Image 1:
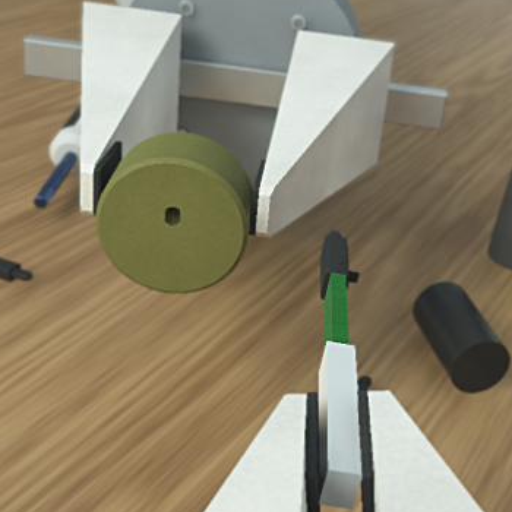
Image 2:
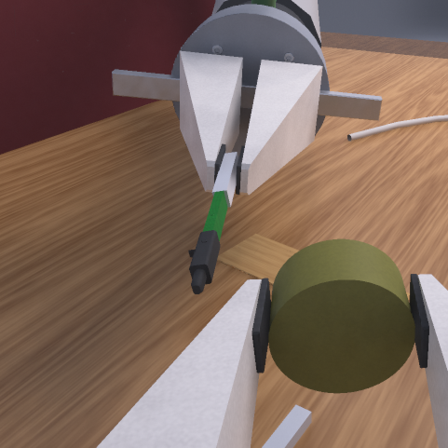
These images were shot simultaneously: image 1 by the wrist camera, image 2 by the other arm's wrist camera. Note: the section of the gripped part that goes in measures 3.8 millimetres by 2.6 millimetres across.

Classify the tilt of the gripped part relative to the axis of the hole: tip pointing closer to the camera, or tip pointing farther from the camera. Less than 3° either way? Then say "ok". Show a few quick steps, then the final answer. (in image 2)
Tip at (196, 289)
50 mm back along its center line: (223, 191)
If it were straight, that would be at (223, 191)
The difference has a component of 0.0 px closer to the camera
At about 2.75 px/mm, that's 0.0 / 2.75 = 0.0 mm
Its rear end leans asin(0.0 / 50) = 0° that way
=> ok
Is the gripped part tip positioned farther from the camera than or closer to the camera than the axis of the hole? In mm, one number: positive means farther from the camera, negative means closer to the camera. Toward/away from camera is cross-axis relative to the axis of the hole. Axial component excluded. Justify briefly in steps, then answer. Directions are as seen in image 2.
Image 2: tip at (196, 289), hole at (337, 282)
Image 1: tip at (333, 236), hole at (173, 216)
Let g be the gap along the axis, d the offset away from image 2's camera, and s the offset to the right in image 2
s ≈ -33.0 mm
In image 2 it looks 1.6 mm out along the axis: 0.61 g - 0.78 d - 0.16 s = 1.6
In image 1 it looks -7.6 mm out along the axis: 0.45 g + 0.81 d + 0.38 s = -7.6
Solving: g = 1.0 mm, d = 5.5 mm
=> 5.5
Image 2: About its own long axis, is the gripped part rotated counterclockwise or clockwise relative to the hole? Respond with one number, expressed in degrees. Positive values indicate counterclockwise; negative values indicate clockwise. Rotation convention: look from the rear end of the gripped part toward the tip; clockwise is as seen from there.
-5
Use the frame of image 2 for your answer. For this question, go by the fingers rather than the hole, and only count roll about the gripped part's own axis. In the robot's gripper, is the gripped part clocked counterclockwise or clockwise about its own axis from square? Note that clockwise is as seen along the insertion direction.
Clockwise
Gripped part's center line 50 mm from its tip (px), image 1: (337, 378)
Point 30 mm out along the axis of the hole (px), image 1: (145, 289)
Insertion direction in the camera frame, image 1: [-0.03, -0.44, 0.90]
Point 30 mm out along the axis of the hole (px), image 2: (330, 218)
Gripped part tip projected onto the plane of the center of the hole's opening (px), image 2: (195, 292)
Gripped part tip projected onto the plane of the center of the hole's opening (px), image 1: (333, 234)
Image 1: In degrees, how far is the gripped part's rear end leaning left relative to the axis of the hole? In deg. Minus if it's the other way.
0
